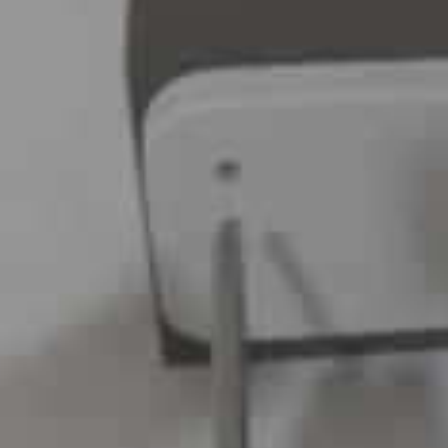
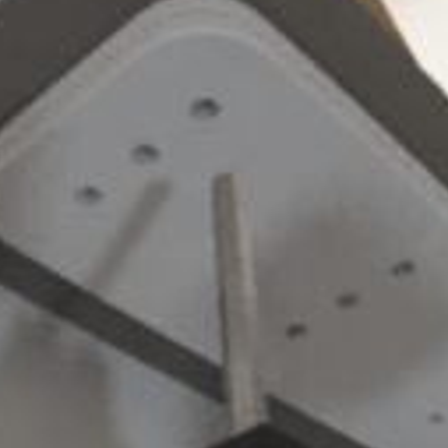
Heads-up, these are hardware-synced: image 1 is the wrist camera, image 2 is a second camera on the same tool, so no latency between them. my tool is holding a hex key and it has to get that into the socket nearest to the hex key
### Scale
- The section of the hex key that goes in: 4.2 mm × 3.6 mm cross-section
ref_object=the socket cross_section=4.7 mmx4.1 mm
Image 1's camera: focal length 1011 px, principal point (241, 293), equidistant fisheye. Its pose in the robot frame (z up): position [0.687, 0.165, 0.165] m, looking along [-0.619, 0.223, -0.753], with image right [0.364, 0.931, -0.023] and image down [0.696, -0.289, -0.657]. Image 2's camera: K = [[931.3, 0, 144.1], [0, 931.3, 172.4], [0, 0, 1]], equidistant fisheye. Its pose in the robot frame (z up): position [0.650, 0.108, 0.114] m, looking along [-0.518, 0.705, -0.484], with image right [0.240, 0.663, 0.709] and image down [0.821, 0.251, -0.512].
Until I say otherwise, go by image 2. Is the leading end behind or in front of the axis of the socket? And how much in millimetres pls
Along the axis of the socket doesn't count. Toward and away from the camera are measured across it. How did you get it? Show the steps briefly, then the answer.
Image 2: leading end at (226, 182), socket at (204, 110)
Image 1: leading end at (227, 238), socket at (230, 172)
Let g be the gap along the axis, d the offset away from image 2's camera, and s the offset to the right in image 2
s ≈ 1.9 mm
In image 2 it looks 9.2 mm out along the axis: 0.66 g + 0.75 d - 0.01 s = 9.2
In image 1 it looks -1.1 mm across the axis (right is positive): 0.78 d + 0.62 s = -1.1
Solving: g = 17.3 mm, d = -2.9 mm
So: 2.9 mm in front
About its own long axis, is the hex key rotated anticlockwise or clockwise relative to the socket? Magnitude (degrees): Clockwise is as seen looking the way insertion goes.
Hard to tell from this view: probably between 21° clockwise and 15° anticlockwise. I'd look again from closer, or from another side.
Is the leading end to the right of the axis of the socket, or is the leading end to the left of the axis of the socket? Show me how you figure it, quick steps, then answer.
Leading end at (226, 182), socket at (204, 110)
Gap along the axis ≈ 17.3 mm
Pushed straight in, it lands at (216, 93)
Its miss has a component of 13.5 px to the right
Scale that way ≈ 7.15 px/mm
Offset = 13.5 / 7.15 = 1.9 mm
So: Right
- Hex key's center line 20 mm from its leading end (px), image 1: (229, 352)
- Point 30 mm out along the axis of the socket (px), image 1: (241, 324)
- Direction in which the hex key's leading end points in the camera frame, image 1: [-0.02, -0.75, 0.66]
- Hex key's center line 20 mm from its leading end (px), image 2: (238, 307)
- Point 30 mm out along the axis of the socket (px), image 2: (221, 277)
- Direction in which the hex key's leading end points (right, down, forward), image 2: [0.00, -0.69, 0.73]
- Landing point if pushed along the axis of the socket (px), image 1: (221, 156)
